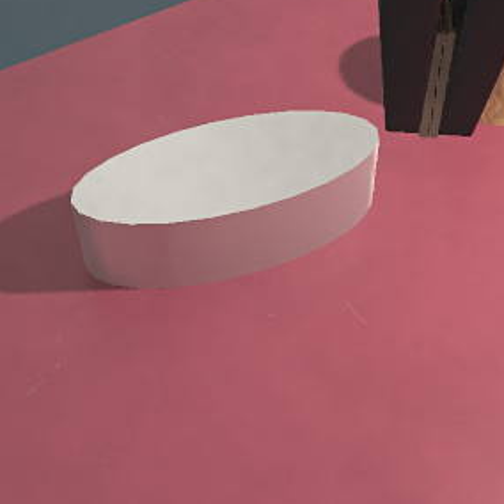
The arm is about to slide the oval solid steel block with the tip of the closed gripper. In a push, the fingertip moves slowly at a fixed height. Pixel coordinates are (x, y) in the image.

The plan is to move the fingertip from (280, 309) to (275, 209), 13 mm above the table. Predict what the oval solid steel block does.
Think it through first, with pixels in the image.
In the image, it goes mostly up.
The center of mass is at (233, 196). Projected to the push's height, it's at (233, 209).
The push's line passes right of the center of mass.
Pushing up, right of the center of mass, turns it counterclockwise.
Answer: It slides, and turns counterclockwise by about 25° (seen from above).
